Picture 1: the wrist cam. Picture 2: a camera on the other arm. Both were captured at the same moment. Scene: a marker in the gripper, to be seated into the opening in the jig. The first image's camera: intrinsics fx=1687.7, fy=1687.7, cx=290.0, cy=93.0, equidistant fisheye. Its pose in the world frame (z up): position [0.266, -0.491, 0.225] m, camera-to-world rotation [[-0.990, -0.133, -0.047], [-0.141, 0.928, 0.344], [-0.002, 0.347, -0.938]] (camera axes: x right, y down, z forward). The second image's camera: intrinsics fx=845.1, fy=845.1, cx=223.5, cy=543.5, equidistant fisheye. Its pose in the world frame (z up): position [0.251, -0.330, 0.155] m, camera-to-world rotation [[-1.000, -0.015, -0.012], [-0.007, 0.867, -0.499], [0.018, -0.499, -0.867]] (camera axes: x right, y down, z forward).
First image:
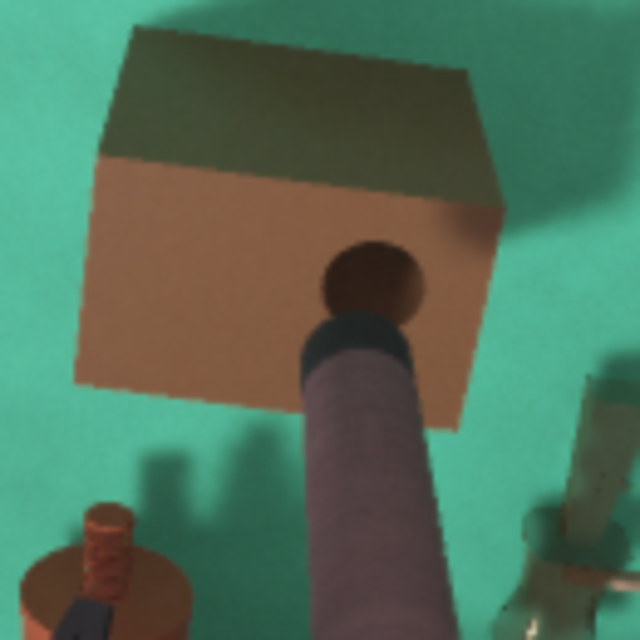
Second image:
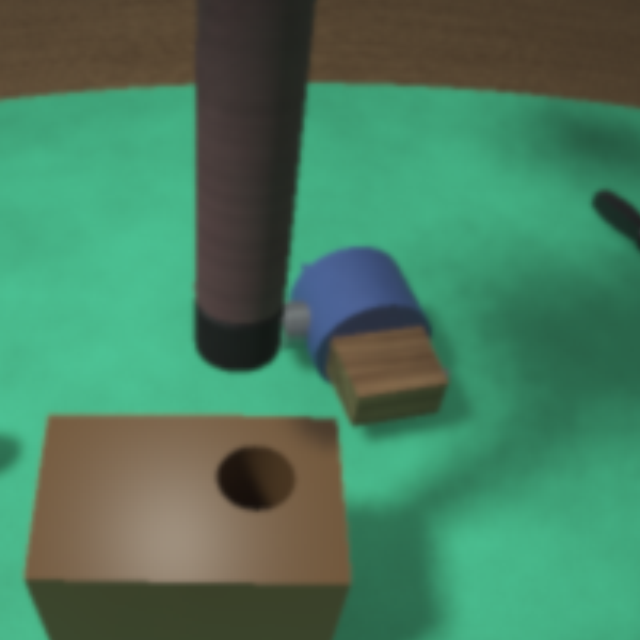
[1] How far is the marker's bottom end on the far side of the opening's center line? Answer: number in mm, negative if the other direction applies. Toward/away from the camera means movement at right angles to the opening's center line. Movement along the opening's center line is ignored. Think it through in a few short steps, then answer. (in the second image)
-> The second image: leading end at (237, 347), opening at (255, 477)
The first image: leading end at (355, 356), opening at (373, 288)
Let g be the gap along the axis, d the offset away from the second image's camera, and s the offset to the right in the second image
s ≈ -3.9 mm
In the second image it looks 17.2 mm out along the axis: 0.57 g + 0.82 d + 0.02 s = 17.2
In the first image it looks 6.8 mm out along the axis: 0.46 g - 0.85 d + 0.27 s = 6.8
Solving: g = 24.5 mm, d = 4.0 mm
So: 4.0
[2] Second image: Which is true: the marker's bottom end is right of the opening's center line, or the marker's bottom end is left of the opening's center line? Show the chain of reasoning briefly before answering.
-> Leading end at (237, 347), opening at (255, 477)
Gap along the axis ≈ 24.7 mm
Pushed straight in, it lands at (232, 455)
Its miss has a component of 24.8 px left
Scale that way ≈ 6.43 px/mm
Offset = 24.8 / 6.43 = 3.9 mm
So: Left
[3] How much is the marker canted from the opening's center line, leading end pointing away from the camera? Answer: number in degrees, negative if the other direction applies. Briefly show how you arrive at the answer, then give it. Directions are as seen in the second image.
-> Leading end at (237, 347)
30 mm back along its center line: (247, 155)
If it were straight, that would be at (245, 161)
The difference has a component of 6.5 px away from the camera
At about 4.98 px/mm, that's 6.5 / 4.98 = 1.3 mm
Its back end leans asin(1.3 / 30) = 2° that way, so its leading end points toward the camera
So: -2
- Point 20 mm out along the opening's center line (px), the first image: (381, 373)
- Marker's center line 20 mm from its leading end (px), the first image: (366, 453)
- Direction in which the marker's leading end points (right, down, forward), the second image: [-0.03, 0.54, 0.84]
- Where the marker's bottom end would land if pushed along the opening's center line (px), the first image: (348, 253)
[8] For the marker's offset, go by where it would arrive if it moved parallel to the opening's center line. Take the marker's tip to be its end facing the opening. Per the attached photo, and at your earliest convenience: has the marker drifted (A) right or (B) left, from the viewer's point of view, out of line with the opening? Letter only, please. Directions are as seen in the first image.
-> B
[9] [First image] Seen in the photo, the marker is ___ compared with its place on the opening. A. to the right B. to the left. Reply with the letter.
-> B
